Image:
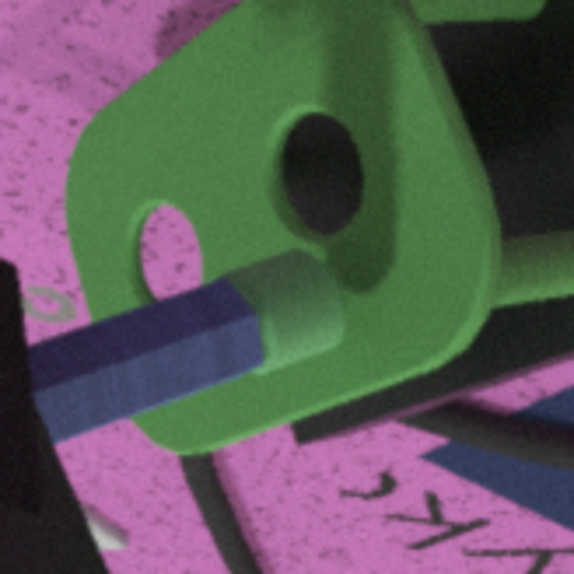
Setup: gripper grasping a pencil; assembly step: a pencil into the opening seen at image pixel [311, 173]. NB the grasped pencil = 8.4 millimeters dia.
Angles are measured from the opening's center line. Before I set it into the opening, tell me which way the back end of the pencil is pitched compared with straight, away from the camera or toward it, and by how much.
Away from the camera by 9°
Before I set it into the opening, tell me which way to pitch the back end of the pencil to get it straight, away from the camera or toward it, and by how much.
Toward the camera by 9°
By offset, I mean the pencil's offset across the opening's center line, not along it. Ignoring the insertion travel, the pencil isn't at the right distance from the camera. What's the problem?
It's too close to the camera.
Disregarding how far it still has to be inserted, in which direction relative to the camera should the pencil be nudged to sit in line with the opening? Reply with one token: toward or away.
away
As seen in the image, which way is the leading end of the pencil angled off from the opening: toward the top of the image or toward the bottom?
top
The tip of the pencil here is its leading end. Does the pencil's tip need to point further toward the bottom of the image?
Yes
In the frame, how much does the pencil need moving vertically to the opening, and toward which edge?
10.0 mm, toward the top edge
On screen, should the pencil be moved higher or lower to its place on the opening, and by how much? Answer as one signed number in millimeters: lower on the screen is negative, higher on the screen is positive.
+10.0 mm
